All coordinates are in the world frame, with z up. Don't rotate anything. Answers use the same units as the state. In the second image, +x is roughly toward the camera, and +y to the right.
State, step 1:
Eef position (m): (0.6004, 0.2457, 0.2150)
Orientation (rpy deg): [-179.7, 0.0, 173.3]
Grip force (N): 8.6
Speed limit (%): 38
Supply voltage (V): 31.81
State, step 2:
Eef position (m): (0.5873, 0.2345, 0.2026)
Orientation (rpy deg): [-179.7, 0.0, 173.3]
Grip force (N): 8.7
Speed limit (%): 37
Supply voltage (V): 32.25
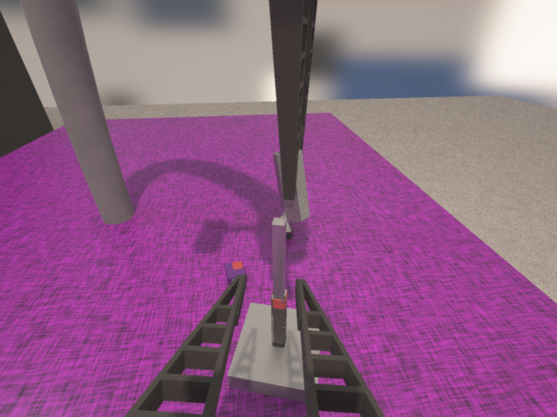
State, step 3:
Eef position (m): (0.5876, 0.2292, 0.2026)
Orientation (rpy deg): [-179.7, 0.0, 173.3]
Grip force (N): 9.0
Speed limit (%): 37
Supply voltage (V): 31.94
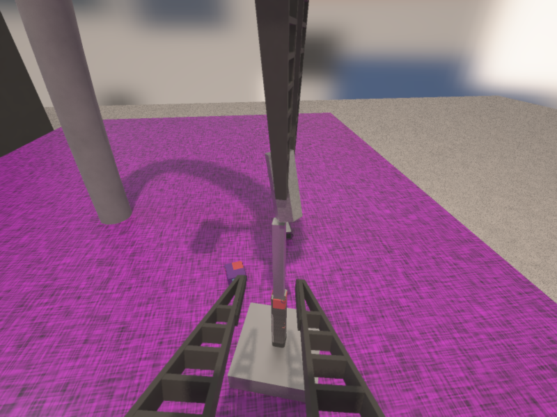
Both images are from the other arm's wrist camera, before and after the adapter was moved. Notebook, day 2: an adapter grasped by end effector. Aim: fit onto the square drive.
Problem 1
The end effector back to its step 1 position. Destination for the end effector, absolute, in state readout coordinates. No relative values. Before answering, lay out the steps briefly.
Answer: Now at (0.5876, 0.2292, 0.2026)
Move by (0.0128, 0.0165, 0.0124)
x: 0.5876 + 0.0128 = 0.6004
y: 0.2292 + 0.0165 = 0.2457
z: 0.2026 + 0.0124 = 0.2150
Answer: (0.6004, 0.2457, 0.2150)
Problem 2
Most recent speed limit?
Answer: 37%
